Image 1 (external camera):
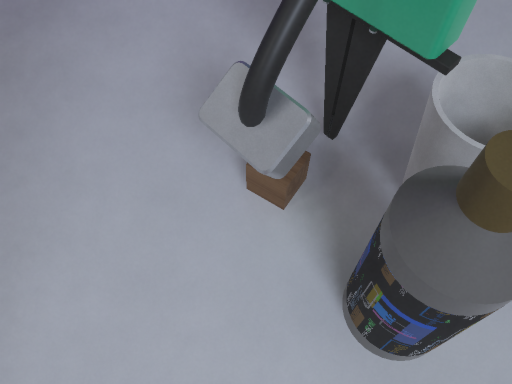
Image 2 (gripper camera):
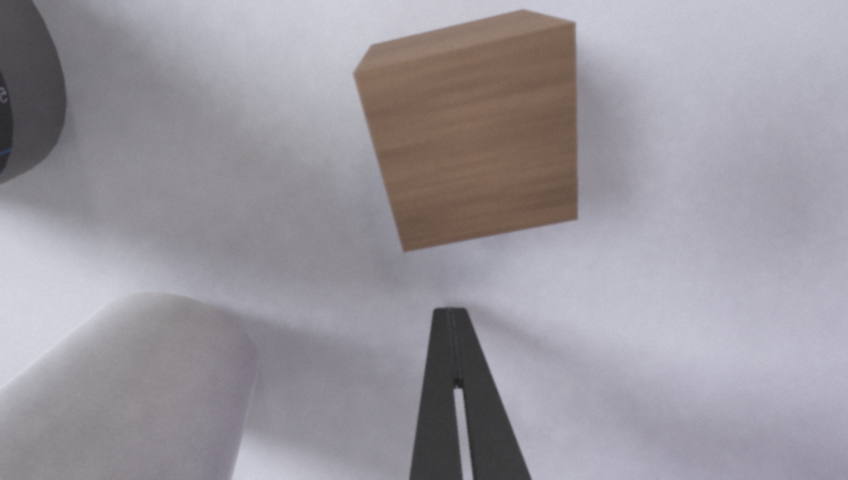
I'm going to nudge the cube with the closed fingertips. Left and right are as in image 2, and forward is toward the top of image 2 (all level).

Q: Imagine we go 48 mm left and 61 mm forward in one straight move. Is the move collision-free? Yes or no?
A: No
